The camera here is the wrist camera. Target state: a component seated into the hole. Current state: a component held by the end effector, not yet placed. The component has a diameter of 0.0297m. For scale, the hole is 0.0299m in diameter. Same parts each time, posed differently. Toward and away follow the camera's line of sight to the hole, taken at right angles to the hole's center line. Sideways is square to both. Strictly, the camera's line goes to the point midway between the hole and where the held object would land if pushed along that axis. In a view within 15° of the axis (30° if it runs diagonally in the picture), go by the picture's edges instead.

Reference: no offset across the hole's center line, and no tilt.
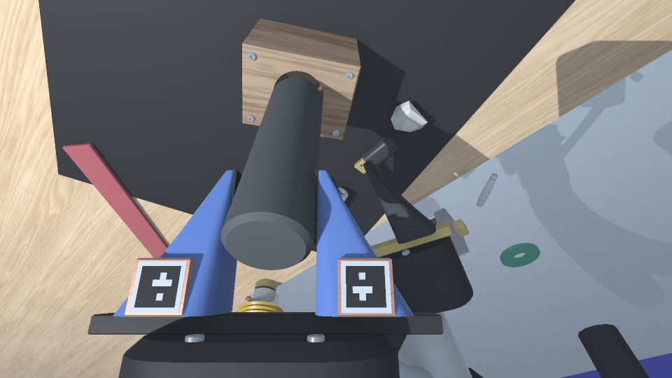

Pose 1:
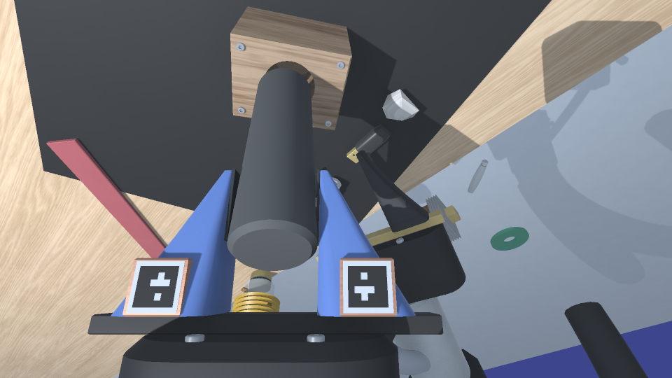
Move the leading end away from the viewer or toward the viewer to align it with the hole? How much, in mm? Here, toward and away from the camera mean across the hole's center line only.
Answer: 0.4 mm away

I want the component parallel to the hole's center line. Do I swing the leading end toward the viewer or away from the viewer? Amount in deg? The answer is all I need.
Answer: 2° away
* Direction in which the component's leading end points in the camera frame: [-0.08, -0.72, 0.69]

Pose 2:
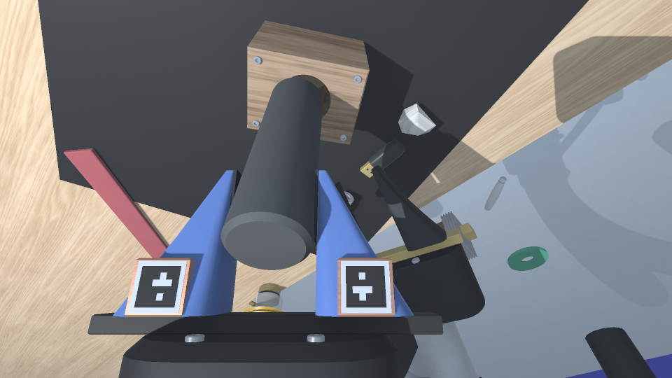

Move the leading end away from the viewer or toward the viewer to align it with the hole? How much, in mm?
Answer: 1.5 mm toward

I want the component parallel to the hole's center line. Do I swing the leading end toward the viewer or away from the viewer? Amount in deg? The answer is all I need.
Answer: 0°
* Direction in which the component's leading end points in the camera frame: [0.00, -0.66, 0.75]

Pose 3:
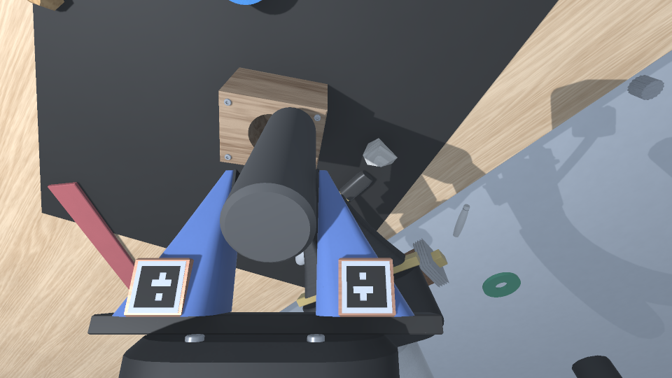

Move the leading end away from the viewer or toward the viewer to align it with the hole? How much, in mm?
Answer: 11.7 mm away

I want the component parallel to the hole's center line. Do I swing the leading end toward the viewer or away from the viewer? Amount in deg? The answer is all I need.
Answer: 9° toward
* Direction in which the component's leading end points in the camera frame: [-0.06, -0.44, 0.90]

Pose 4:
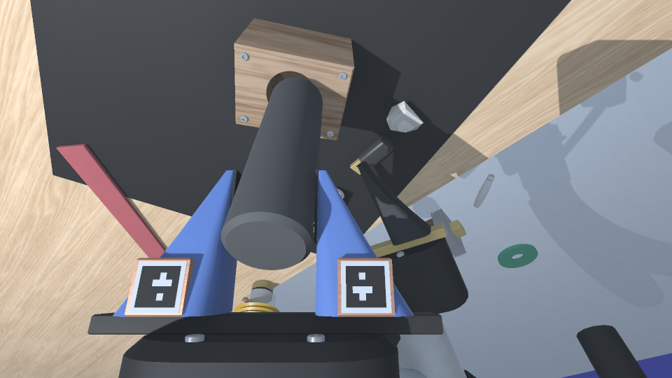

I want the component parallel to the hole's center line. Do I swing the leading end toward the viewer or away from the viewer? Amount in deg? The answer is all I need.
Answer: 0°
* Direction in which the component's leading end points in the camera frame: [0.00, -0.66, 0.75]

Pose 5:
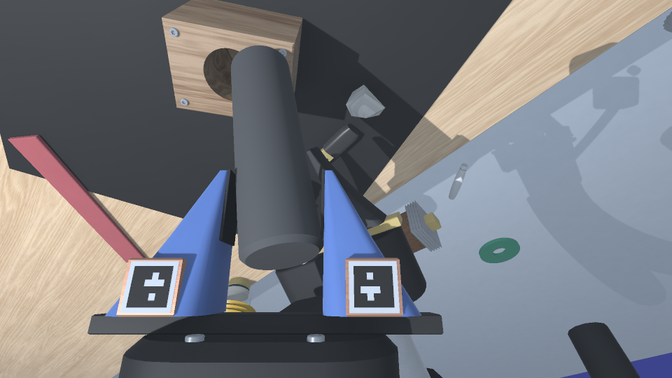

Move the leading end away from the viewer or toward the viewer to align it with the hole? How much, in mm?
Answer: 15.7 mm away

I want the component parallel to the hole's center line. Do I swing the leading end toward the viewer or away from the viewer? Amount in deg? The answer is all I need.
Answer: 6° away
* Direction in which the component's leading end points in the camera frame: [-0.21, -0.83, 0.52]

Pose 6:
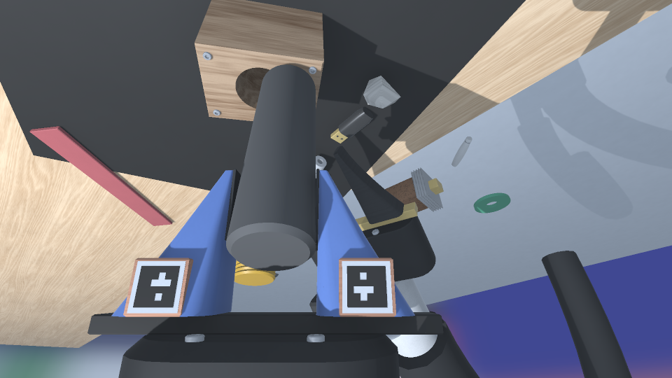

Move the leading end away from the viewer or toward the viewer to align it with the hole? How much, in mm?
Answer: 7.7 mm away

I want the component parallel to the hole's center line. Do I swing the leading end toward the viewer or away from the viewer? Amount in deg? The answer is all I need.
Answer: 7° toward
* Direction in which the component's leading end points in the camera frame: [-0.05, -0.74, 0.67]

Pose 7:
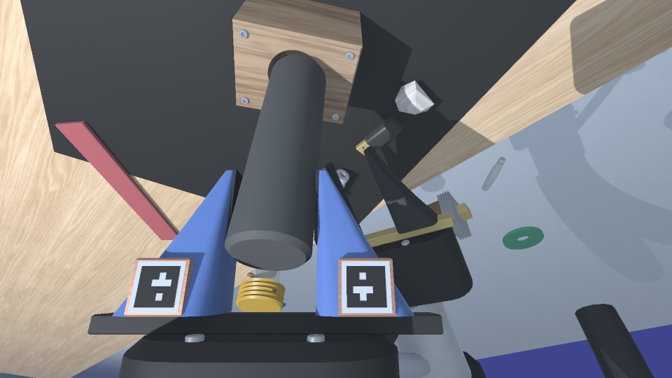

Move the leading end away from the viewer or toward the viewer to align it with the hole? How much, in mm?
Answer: 1.2 mm away

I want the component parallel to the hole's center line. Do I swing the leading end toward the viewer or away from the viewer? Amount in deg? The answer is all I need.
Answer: 6° away
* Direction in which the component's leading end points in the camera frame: [0.03, -0.79, 0.61]
